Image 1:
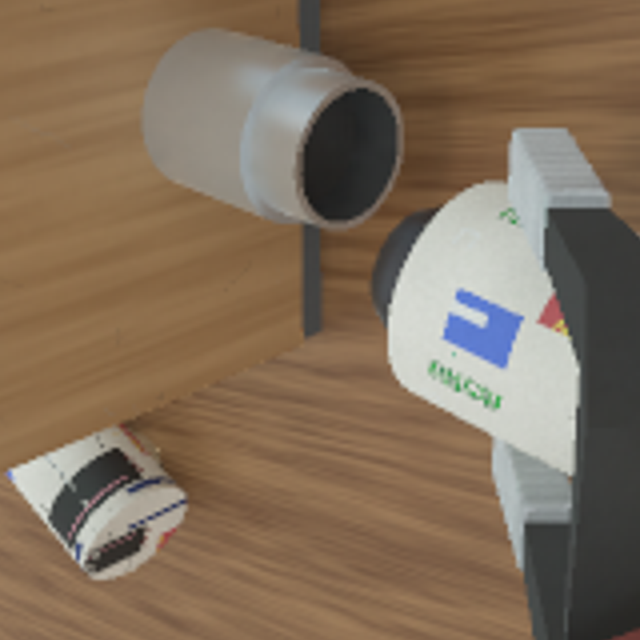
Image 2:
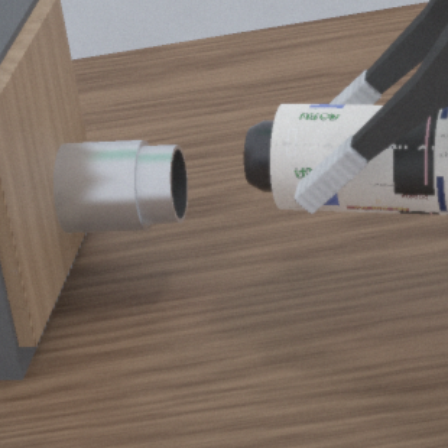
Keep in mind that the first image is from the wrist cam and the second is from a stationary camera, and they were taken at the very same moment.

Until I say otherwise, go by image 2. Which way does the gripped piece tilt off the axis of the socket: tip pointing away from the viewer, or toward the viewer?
Away
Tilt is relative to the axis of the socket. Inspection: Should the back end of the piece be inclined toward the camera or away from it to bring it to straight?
The back end should be inclined 3° away from the camera.
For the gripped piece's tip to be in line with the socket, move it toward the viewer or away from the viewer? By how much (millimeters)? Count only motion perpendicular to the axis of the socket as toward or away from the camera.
Away, 13 mm
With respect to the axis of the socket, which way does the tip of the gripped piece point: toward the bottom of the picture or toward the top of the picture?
Up
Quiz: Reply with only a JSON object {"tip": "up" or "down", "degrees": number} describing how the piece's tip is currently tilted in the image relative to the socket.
{"tip": "up", "degrees": 4}
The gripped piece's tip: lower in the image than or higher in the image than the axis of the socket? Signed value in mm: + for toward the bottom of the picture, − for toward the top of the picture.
-8
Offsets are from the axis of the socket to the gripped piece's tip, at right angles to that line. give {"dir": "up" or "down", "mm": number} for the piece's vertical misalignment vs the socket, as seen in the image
{"dir": "up", "mm": 8}
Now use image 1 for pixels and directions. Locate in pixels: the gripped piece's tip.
(411, 266)
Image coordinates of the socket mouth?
(351, 156)
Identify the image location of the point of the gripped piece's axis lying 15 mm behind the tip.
(491, 302)
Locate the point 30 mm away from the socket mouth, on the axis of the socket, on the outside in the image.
(492, 203)
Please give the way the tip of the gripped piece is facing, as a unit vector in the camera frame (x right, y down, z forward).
[-0.69, -0.37, 0.62]
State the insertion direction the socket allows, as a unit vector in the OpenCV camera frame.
[-0.67, -0.32, 0.67]
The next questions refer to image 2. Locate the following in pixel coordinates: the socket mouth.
(179, 183)
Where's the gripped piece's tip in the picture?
(250, 155)
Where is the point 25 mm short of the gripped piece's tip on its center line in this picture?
(330, 157)
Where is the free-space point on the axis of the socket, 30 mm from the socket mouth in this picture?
(271, 180)
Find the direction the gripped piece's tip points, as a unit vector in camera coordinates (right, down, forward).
[-0.95, -0.02, 0.32]
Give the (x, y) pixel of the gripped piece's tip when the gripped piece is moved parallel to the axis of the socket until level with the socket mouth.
(168, 159)
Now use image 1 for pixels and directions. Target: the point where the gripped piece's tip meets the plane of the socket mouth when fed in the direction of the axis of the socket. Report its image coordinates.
(292, 219)
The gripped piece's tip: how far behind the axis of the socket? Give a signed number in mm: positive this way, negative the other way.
-8
